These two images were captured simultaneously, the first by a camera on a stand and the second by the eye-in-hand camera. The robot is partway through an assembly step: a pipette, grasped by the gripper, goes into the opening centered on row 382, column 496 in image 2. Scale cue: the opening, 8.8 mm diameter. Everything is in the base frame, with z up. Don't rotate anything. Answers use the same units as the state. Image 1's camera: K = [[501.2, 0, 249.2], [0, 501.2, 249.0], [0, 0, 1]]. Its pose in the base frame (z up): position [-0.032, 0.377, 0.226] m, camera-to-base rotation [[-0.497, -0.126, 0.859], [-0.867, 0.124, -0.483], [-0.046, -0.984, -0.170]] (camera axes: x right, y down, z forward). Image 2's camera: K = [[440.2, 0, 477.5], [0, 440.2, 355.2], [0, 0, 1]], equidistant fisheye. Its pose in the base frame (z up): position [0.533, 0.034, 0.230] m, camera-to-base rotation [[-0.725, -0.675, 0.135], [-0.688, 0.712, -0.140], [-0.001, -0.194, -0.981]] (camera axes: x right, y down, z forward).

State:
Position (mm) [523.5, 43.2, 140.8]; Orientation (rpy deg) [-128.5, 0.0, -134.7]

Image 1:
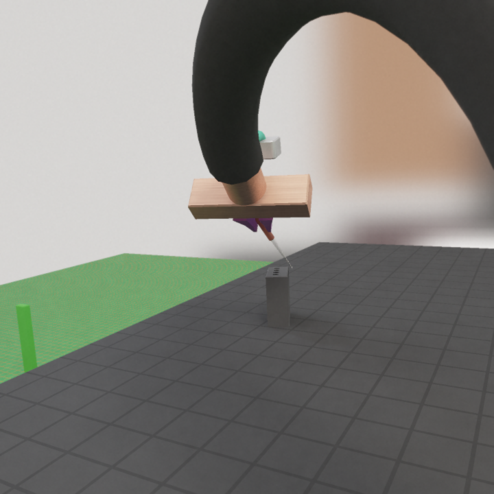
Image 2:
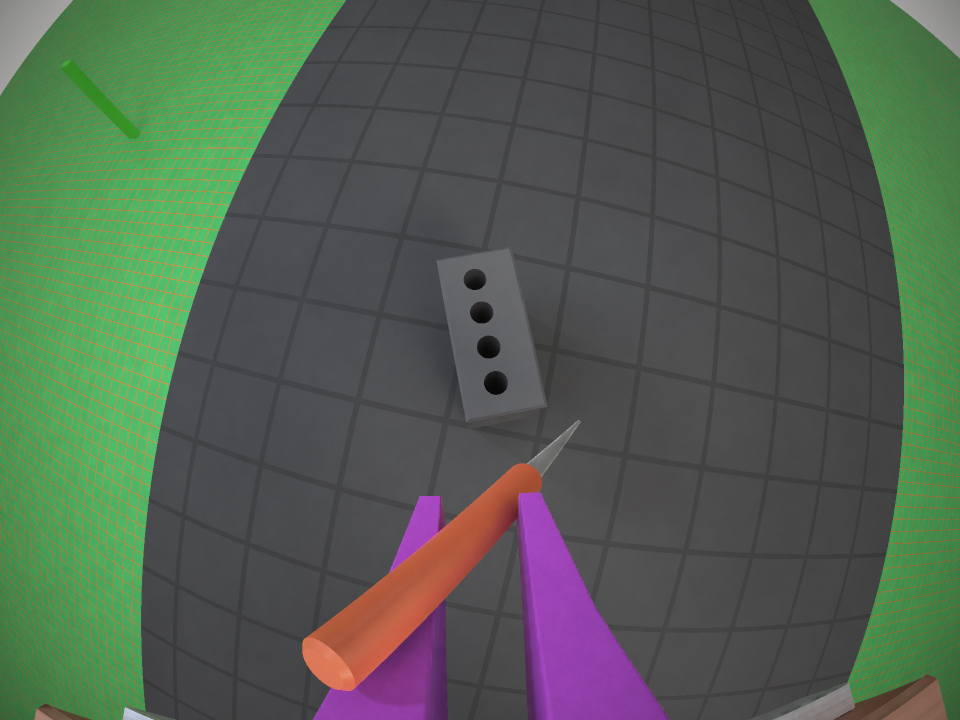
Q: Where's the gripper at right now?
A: [523.5, 43.2, 140.8]
